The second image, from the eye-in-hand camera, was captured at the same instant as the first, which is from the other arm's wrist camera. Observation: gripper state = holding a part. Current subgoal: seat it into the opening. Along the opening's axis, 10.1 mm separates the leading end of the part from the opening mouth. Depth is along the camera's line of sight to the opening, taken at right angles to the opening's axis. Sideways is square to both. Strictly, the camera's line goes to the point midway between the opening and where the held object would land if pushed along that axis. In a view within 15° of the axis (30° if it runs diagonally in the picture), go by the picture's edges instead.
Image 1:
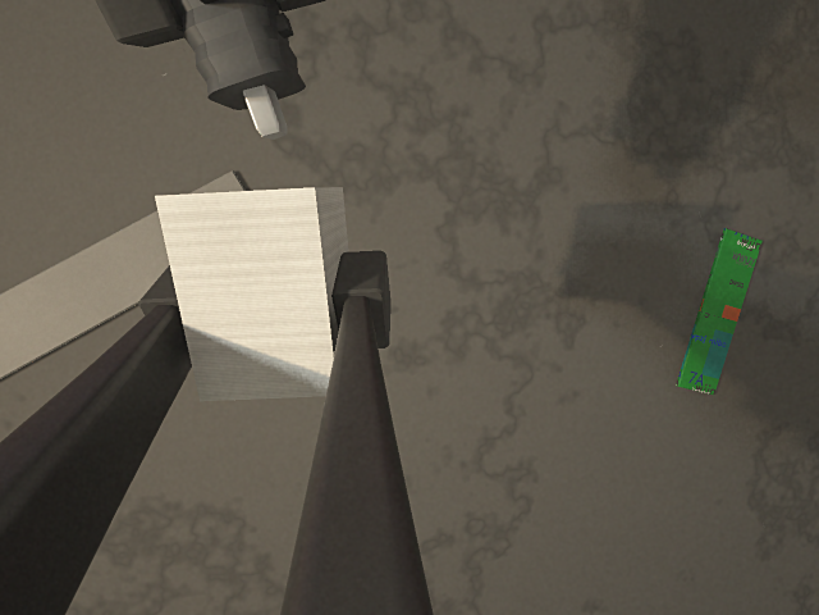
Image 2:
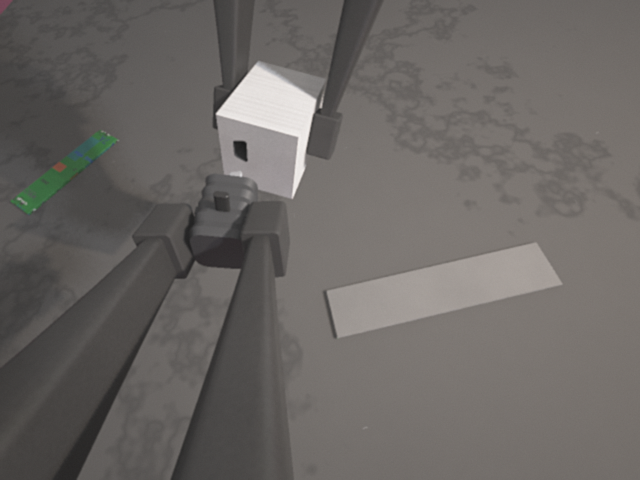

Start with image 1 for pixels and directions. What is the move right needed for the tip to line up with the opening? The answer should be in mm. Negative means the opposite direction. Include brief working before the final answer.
Tip at (275, 135), opening at (291, 189)
Gap along the axis ≈ 10.1 mm
Pushed straight in, it lands at (283, 189)
Its miss has a component of 8.4 px left
Scale that way ≈ 5.26 px/mm
Offset = 8.4 / 5.26 = 1.6 mm
So: 1.6
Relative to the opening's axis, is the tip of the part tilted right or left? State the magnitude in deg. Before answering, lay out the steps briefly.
Tip at (275, 135)
20 mm back along its center line: (234, 20)
If it were straight, that would be at (259, 15)
The difference has a component of 26.7 px left
At about 5.91 px/mm, that's 26.7 / 5.91 = 4.5 mm
Its tail end leans asin(4.5 / 20) = 13° that way, so its tip points right
So: 13° right
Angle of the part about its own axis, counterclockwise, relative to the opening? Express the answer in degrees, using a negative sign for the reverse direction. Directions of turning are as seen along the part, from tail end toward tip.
-1
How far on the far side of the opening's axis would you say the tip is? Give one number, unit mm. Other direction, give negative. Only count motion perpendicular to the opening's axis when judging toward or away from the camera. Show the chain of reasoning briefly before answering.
Image 1: tip at (275, 135), opening at (291, 189)
Image 2: tip at (236, 178), opening at (240, 150)
Let g be the gap along the axis, d the offset away from image 1's camera, and s the offset to the right in image 1
s ≈ -1.6 mm
In image 1 it looks 10.1 mm out along the axis: 1.0 g - 0.01 d = 10.1
In image 2 it looks 3.6 mm across the axis (right is positive): 0.69 d - 0.73 s = 3.6
Solving: g = 10.1 mm, d = 3.5 mm
So: 3.5
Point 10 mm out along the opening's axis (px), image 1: (284, 133)
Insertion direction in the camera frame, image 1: [0.05, 0.96, 0.28]
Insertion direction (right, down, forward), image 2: [0.23, -0.77, 0.60]
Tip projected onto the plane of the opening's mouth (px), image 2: (247, 159)
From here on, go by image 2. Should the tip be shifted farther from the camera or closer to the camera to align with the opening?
Closer
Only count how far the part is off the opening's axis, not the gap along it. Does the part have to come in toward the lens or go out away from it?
in
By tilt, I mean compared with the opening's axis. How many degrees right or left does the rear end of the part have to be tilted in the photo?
12° left.
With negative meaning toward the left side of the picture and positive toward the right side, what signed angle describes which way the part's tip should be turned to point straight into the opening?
+12°
